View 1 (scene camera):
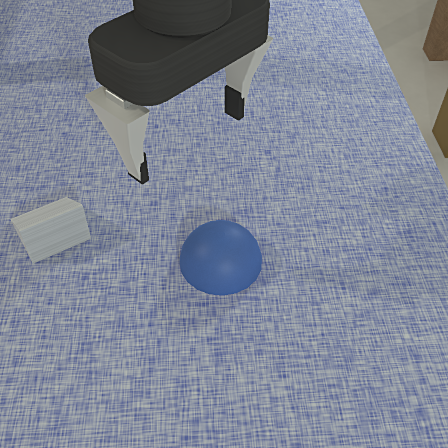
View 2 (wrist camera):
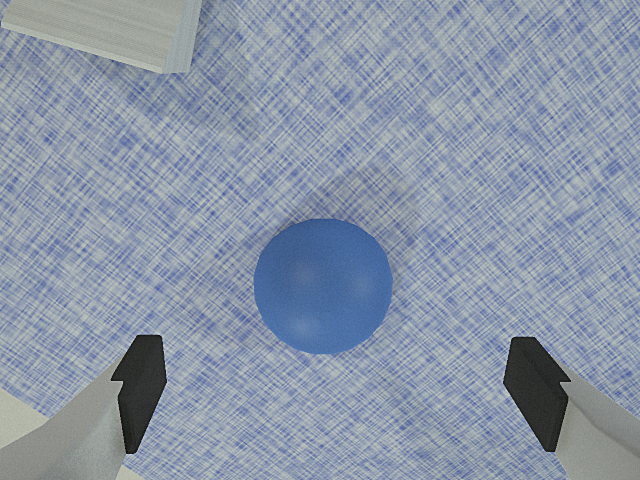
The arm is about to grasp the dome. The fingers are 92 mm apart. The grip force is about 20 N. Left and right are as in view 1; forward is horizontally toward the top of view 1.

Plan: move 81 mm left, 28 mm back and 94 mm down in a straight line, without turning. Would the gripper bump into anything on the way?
No.
